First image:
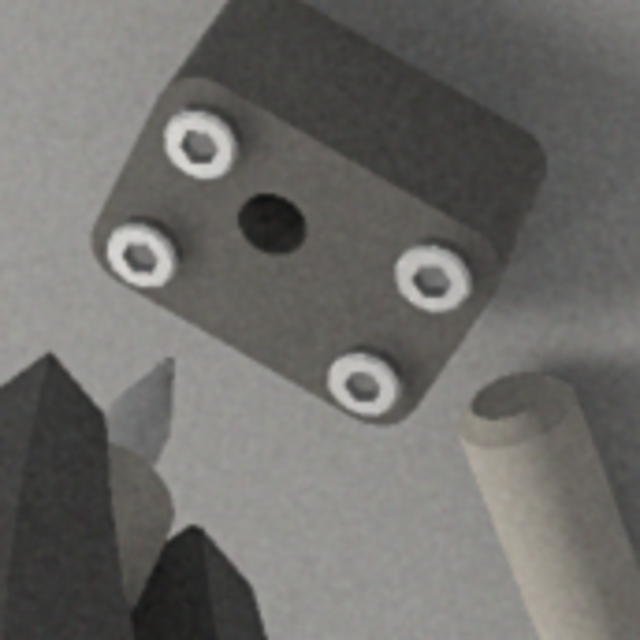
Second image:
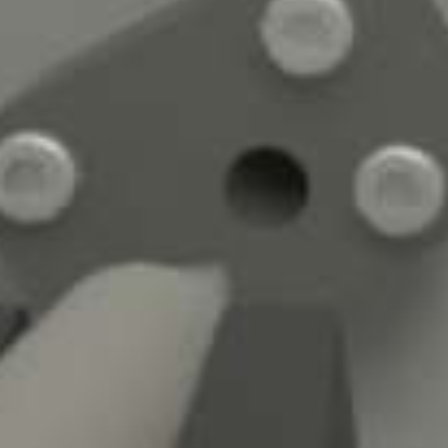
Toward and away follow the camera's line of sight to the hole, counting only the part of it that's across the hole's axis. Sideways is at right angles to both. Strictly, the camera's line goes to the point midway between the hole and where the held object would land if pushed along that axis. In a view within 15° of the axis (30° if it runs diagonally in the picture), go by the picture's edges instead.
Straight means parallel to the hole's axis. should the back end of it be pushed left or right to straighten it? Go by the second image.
right

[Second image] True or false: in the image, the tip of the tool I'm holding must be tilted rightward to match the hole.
False

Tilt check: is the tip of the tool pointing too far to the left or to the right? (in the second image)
right

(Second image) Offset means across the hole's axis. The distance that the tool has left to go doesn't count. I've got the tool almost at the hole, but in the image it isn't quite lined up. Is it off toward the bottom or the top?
top

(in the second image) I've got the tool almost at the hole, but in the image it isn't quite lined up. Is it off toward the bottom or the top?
top

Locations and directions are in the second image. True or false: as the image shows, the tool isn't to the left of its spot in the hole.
True
